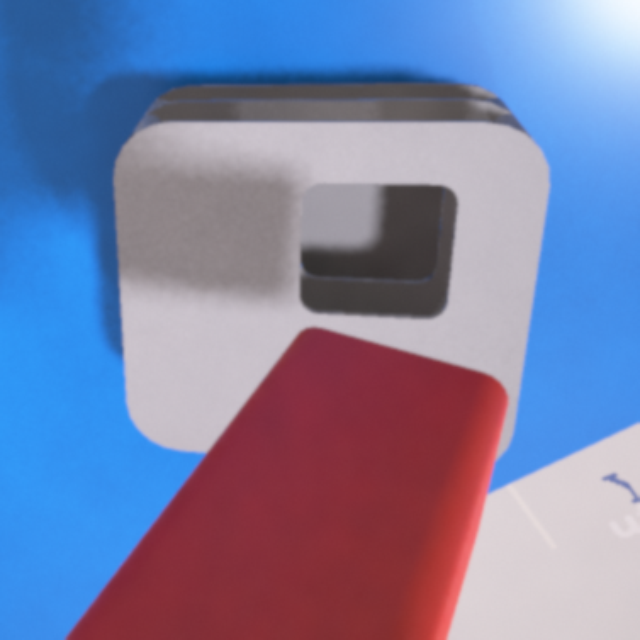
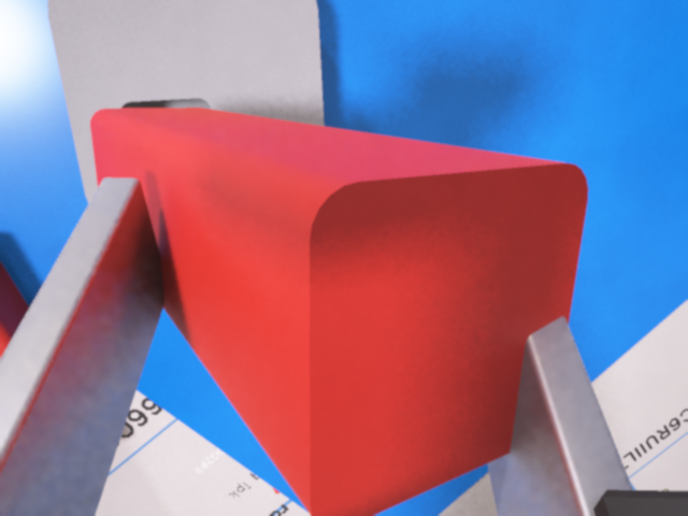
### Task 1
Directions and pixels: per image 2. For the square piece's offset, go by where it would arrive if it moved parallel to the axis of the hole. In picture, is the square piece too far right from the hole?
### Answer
Yes
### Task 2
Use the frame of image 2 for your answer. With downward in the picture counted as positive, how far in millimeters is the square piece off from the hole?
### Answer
-2.1 mm
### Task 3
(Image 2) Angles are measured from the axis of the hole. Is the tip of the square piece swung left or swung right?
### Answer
It's swung left.
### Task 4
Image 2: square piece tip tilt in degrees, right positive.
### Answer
-19
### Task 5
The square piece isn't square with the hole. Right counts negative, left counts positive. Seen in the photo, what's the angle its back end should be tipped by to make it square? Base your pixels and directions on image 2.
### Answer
19°
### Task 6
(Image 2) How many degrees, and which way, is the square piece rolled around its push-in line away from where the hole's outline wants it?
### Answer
4° clockwise.
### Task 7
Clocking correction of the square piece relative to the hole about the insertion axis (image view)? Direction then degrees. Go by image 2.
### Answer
CCW 4 deg
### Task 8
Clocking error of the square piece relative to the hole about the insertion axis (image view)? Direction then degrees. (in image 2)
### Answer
CW 4 deg
